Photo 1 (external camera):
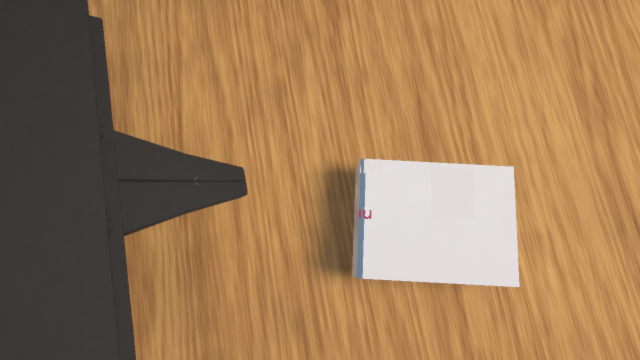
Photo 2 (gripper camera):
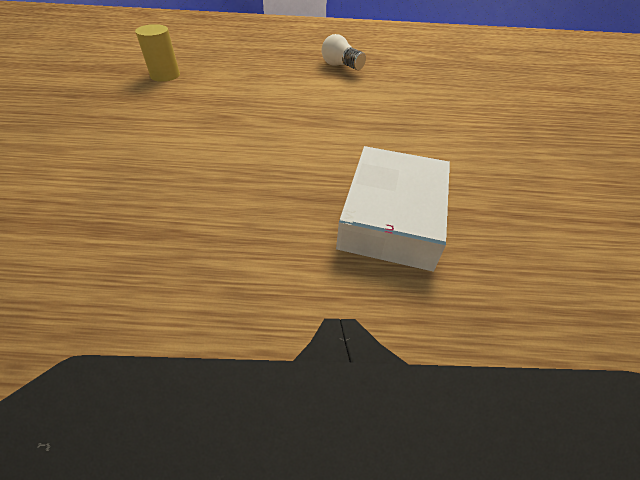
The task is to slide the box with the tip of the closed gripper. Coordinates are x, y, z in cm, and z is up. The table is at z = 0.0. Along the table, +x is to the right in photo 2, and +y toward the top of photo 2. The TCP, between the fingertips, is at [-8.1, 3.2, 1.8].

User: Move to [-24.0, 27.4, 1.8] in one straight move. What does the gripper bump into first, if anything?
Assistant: Nothing

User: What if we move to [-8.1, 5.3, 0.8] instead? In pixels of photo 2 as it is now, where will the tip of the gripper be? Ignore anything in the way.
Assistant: [336, 295]

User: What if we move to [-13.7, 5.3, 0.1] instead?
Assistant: [223, 301]

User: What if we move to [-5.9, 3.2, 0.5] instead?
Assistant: [385, 339]
